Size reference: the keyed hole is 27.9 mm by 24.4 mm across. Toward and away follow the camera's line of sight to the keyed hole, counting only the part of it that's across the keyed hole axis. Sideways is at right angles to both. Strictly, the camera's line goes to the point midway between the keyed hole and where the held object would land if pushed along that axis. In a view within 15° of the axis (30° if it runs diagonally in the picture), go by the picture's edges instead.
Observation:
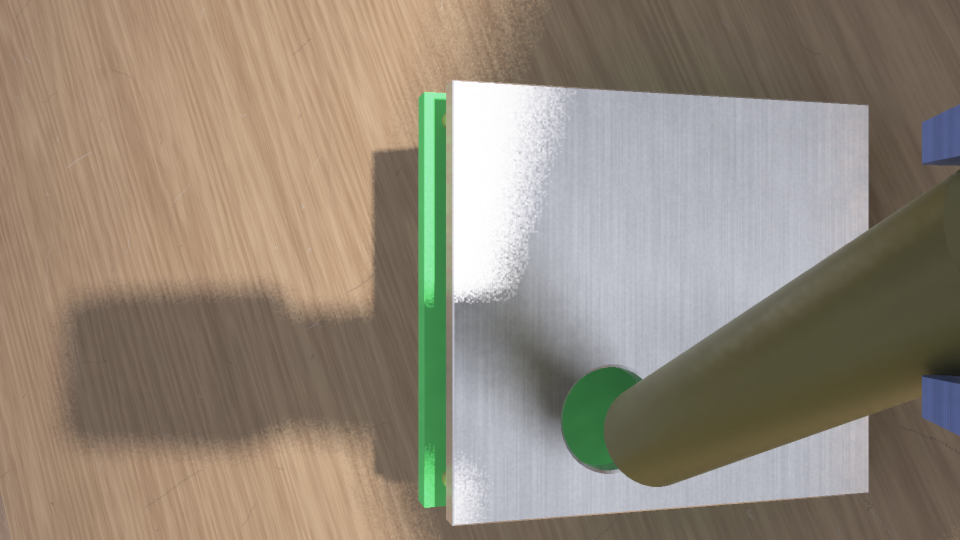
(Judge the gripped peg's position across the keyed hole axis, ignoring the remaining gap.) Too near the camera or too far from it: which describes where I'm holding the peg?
Too near the camera.

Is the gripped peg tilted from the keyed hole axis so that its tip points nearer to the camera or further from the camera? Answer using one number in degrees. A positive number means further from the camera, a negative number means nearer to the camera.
+11

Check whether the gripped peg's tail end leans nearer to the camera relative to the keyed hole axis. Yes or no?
Yes

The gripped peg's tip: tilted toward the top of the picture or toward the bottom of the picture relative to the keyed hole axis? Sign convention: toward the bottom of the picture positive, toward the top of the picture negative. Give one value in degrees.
+18

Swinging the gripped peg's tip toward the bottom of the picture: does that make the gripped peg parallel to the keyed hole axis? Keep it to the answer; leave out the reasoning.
No
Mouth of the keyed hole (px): (611, 419)
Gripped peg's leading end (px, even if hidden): (650, 436)
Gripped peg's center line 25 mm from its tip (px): (700, 410)
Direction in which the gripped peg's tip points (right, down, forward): [-0.21, 0.36, 0.91]
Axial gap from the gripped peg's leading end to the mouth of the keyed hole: 0.0223 m
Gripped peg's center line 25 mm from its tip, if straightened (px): (711, 460)
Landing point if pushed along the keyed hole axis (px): (607, 419)
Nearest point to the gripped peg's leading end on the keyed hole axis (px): (655, 435)
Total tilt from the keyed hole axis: 21°
